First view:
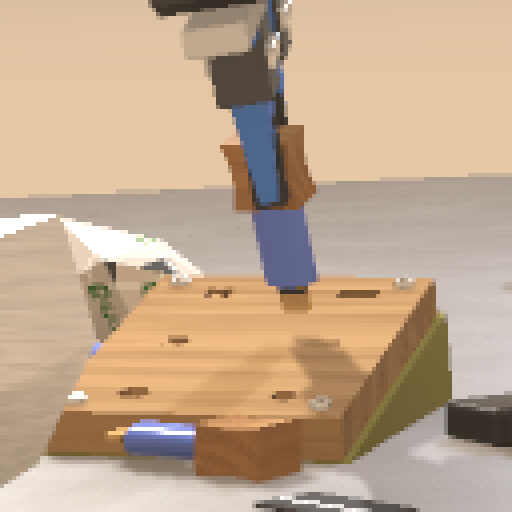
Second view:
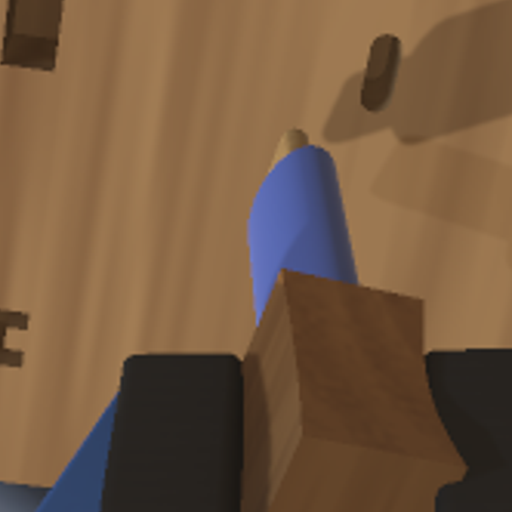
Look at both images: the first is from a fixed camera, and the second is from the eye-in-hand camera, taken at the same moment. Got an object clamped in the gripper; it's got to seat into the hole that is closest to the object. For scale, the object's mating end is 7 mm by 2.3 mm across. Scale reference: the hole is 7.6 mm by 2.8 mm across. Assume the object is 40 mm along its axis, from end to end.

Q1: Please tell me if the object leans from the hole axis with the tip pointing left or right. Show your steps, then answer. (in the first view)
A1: Tip at x=297, y=309
20 mm back along its center line: x=280, y=223
If it were straight, that would be at x=289, y=220
The difference has a component of 9.4 px left
At about 4.68 px/mm, that's 9.4 / 4.68 = 2.0 mm
Its tail end leans asin(2.0 / 20) = 6° that way, so its tip points right
Answer: Right
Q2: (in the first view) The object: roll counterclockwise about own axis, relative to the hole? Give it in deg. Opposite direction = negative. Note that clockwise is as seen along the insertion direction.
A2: -9
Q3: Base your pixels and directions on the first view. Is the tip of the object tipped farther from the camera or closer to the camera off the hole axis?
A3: Farther
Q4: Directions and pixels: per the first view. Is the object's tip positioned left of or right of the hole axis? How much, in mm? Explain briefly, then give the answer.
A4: Tip at x=297, y=309, hole at x=323, y=342
Gap along the axis ≈ 4.7 mm
Pushed straight in, it lands at x=299, y=330
Its miss has a component of 22.2 px left
Scale that way ≈ 4.67 px/mm
Offset = 22.2 / 4.67 = 4.8 mm
Answer: Left, 4.8 mm
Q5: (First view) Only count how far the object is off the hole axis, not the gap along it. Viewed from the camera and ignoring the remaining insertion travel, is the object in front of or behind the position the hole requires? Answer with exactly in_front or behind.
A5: behind
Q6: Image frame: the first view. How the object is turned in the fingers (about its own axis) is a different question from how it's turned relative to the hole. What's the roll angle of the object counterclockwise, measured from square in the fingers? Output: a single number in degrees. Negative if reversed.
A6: -21
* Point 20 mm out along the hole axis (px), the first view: x=314, y=253
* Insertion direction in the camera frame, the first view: [0.10, 0.97, 0.23]
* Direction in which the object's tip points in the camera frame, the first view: [0.20, 0.94, 0.28]
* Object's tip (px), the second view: x=285, y=160
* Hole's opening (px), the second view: x=381, y=73
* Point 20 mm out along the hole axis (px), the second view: x=403, y=192
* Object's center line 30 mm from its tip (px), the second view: x=323, y=421
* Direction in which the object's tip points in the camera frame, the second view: [-0.08, -0.42, 0.90]
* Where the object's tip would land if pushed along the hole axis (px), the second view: x=284, y=134
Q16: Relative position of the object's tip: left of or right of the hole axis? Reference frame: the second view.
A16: Left
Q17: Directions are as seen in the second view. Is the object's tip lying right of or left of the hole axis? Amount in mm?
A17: Left, 9.0 mm
